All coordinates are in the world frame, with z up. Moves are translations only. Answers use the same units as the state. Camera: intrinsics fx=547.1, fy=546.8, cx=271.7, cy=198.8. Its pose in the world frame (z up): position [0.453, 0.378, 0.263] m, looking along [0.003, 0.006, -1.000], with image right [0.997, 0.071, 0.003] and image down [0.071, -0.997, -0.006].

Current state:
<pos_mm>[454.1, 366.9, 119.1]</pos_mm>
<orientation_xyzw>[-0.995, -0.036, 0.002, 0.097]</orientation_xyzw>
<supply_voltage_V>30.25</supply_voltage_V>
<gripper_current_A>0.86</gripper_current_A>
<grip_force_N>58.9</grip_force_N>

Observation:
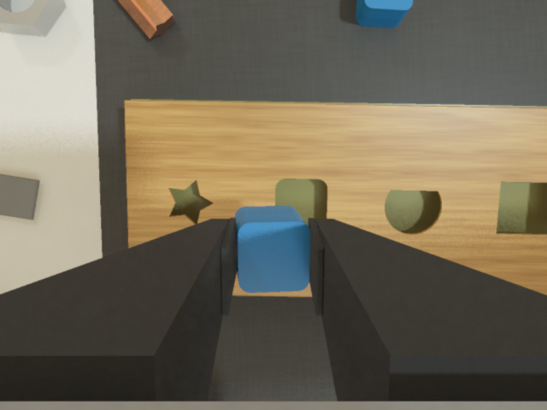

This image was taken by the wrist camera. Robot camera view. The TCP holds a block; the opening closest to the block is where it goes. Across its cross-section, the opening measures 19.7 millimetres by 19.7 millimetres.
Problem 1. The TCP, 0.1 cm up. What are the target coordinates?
[454.1, 366.9, 120.1]
